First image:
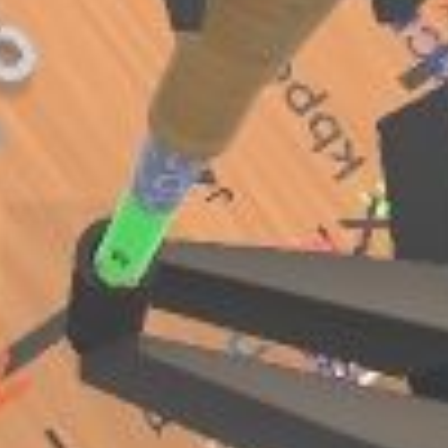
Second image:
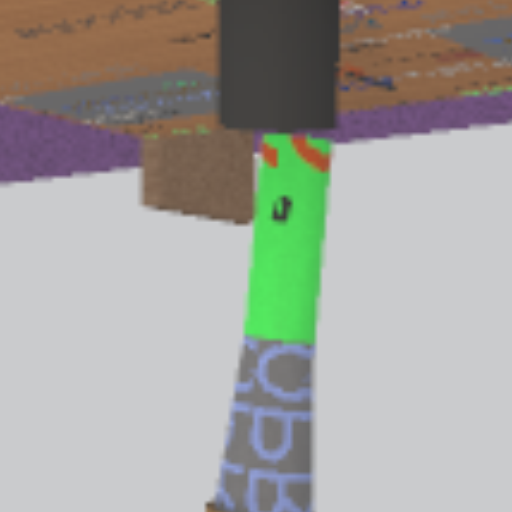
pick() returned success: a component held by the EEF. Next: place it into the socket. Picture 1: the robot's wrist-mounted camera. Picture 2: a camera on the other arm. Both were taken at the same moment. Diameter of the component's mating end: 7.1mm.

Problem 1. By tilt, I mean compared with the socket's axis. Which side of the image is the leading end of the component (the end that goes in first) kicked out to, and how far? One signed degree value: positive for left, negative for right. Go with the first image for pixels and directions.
8°
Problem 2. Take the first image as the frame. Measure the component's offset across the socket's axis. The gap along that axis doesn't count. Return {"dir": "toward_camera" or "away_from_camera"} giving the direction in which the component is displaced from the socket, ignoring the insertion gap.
{"dir": "toward_camera"}
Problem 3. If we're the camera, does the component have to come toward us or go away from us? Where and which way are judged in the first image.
away from us
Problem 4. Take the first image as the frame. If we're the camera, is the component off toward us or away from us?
toward us
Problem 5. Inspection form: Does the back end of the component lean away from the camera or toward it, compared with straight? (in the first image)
The back end leans 9° away from the camera.
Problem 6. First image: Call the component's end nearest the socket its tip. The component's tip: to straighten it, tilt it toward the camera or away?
Away, by 9°.
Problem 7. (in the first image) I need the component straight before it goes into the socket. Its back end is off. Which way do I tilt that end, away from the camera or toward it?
Toward the camera.
